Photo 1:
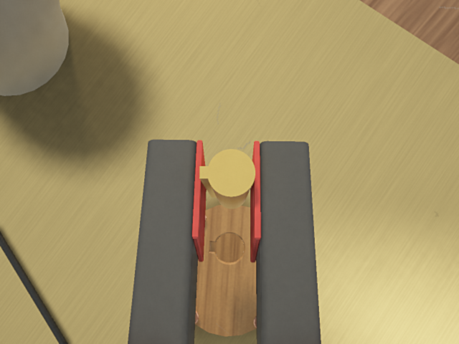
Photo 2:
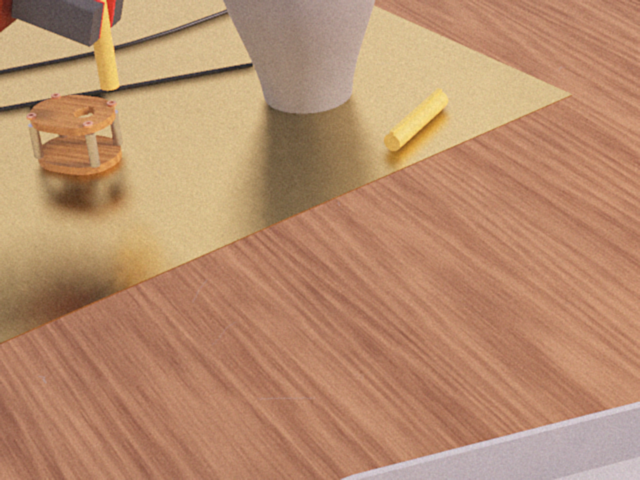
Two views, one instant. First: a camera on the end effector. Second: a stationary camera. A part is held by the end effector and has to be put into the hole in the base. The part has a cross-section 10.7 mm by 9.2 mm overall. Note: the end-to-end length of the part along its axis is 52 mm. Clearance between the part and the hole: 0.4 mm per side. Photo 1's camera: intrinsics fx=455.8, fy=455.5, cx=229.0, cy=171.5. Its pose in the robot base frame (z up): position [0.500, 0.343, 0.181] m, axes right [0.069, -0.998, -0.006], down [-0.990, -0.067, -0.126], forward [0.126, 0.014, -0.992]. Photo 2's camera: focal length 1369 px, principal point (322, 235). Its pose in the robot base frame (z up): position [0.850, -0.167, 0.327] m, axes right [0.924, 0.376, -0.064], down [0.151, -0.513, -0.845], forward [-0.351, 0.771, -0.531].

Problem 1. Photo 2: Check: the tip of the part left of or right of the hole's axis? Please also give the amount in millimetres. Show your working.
Tip at (109, 86), hole at (84, 112)
Gap along the axis ≈ 16.5 mm
Pushed straight in, it lands at (114, 116)
Its miss has a component of 29.3 px right
Scale that way ≈ 2.05 px/mm
Offset = 29.3 / 2.05 = 14.3 mm
=> Right, 14.3 mm
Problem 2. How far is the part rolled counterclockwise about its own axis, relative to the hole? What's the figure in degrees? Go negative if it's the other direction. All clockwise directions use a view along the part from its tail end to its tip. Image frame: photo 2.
3
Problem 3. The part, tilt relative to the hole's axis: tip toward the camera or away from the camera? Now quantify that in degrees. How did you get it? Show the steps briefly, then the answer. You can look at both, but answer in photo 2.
Tip at (109, 86)
20 mm back along its center line: (103, 48)
If it were straight, that would be at (103, 48)
The difference has a component of 0.0 px away from the camera
At about 0.84 px/mm, that's 0.0 / 0.84 = 0.0 mm
Its tail end leans asin(0.0 / 20) = 0° that way
=> 0°
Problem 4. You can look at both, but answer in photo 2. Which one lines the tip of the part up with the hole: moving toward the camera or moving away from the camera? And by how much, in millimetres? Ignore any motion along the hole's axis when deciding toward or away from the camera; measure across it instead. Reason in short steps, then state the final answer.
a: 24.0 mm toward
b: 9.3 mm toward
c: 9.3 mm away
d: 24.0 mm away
Tip at (109, 86), hole at (84, 112)
Gap along the axis ≈ 16.5 mm
Pushed straight in, it lands at (114, 116)
Its miss has a component of 8.3 px toward the camera
Scale that way ≈ 0.89 px/mm
Offset = 8.3 / 0.89 = 9.3 mm
=> c
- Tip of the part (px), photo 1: (231, 193)
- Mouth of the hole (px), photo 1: (229, 248)
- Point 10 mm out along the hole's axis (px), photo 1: (229, 249)
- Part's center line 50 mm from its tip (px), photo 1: (231, 174)
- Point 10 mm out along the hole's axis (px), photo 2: (81, 94)
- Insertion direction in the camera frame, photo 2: [0.06, 0.84, 0.53]
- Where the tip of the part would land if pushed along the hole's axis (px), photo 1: (231, 197)
